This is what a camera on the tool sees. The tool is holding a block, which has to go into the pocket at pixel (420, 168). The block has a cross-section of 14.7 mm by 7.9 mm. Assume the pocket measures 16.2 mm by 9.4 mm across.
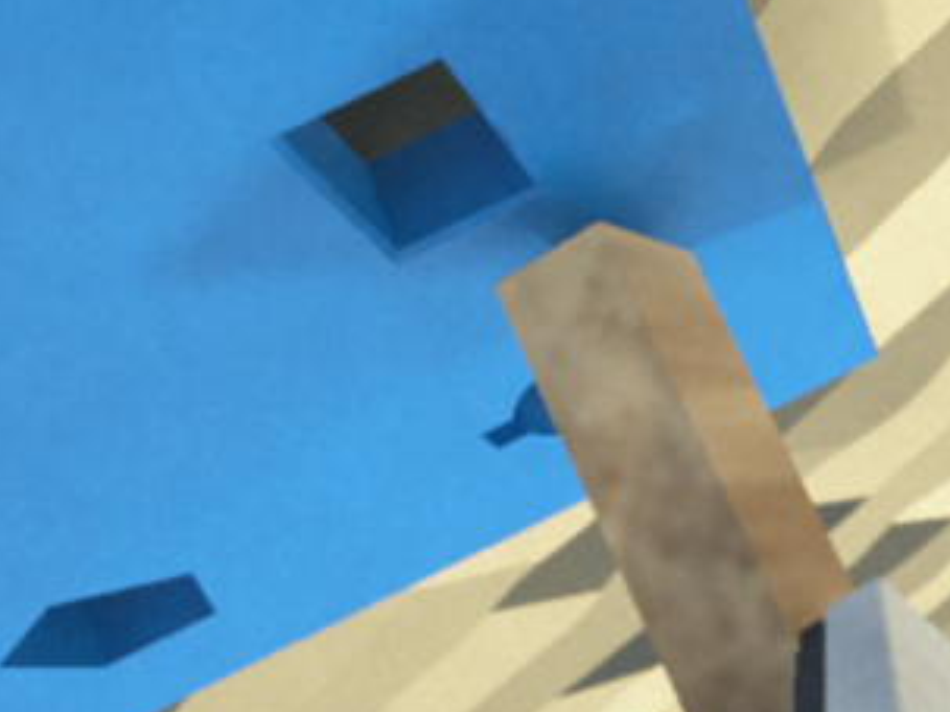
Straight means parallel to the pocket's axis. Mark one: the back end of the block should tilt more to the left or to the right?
left
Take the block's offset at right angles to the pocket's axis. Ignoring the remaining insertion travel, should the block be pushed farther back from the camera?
No.
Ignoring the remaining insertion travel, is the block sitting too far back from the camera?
Yes.
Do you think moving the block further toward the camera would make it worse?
No
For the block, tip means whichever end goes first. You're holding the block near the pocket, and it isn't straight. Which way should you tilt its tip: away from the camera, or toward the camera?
away
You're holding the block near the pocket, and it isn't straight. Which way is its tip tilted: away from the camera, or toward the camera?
toward
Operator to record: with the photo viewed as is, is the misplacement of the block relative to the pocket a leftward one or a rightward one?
Rightward
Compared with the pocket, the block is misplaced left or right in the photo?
Right
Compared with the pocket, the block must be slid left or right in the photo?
Left
